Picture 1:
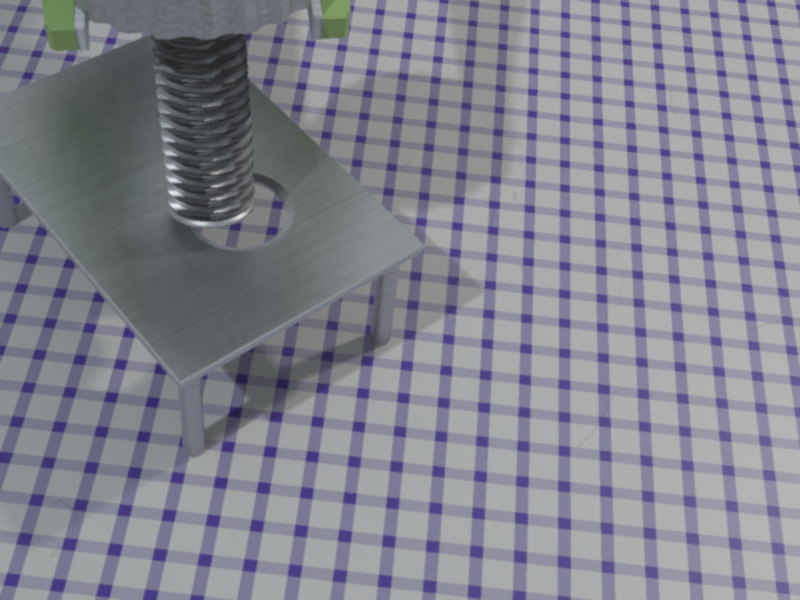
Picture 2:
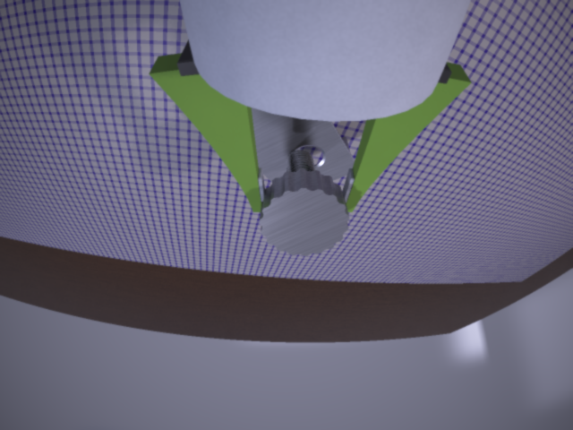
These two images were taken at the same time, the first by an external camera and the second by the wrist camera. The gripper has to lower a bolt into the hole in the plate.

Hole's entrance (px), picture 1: (239, 210)
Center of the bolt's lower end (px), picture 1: (211, 206)
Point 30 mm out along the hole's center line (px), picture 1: (238, 110)
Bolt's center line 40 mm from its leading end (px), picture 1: (199, 39)
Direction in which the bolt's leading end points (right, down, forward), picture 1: [-0.02, 0.82, 0.58]
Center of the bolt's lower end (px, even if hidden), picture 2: (299, 161)
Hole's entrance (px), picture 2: (308, 157)
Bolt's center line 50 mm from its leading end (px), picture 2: (303, 204)
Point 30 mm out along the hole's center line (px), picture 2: (311, 189)
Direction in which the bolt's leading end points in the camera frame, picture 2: [0.00, -0.64, 0.77]
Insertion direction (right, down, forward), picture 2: [-0.02, -0.82, 0.57]
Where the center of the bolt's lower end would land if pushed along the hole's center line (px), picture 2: (299, 158)
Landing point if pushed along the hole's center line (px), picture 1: (212, 214)
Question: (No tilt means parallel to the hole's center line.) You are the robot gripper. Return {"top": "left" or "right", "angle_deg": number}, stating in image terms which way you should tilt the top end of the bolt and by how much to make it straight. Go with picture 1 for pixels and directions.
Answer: {"top": "right", "angle_deg": 2}
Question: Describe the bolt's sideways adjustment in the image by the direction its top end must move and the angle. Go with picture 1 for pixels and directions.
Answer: Right, 2°
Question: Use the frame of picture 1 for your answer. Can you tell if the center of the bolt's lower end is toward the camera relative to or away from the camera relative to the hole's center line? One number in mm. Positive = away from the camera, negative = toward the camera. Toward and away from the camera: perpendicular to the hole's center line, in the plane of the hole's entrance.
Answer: -1
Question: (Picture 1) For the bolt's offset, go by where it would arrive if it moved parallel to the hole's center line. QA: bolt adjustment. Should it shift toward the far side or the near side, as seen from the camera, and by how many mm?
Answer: Far side, 1 mm
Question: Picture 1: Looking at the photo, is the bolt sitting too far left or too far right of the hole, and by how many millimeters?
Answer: Too far left, 6 mm
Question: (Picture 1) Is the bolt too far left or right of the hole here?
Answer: left
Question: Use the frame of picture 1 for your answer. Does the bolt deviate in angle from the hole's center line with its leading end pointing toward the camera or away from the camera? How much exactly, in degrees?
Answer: Toward, 15°
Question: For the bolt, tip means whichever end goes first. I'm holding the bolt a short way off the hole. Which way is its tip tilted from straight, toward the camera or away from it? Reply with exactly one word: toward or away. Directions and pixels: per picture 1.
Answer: toward
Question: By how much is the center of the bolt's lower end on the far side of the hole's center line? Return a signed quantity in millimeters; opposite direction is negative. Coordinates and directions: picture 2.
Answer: 0
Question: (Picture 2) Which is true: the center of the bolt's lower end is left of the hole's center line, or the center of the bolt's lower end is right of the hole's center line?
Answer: Left
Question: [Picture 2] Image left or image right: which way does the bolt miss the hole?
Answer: Image left
